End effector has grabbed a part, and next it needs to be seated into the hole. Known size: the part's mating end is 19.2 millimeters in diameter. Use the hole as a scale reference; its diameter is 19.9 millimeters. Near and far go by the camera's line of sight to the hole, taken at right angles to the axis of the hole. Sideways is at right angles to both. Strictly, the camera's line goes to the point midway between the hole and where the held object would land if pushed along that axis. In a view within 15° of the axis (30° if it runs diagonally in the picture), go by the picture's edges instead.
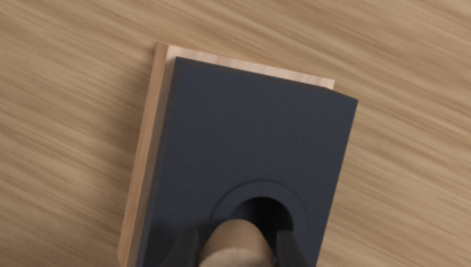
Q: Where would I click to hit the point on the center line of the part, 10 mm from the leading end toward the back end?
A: [236, 259]
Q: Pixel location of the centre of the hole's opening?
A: [259, 229]
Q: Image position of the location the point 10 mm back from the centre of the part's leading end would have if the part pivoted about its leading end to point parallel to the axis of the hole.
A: [243, 260]
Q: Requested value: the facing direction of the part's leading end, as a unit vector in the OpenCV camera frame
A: [0.01, -0.19, 0.98]
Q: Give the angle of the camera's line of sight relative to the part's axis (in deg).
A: 23 degrees
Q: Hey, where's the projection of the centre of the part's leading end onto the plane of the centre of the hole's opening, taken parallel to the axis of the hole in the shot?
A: [234, 239]
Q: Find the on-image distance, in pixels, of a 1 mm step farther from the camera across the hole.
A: 3.2
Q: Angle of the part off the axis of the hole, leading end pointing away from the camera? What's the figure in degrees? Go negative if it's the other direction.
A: +5
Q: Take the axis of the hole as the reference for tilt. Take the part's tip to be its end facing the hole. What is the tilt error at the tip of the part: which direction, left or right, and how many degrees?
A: Right, 9°
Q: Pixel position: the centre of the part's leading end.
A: [237, 244]
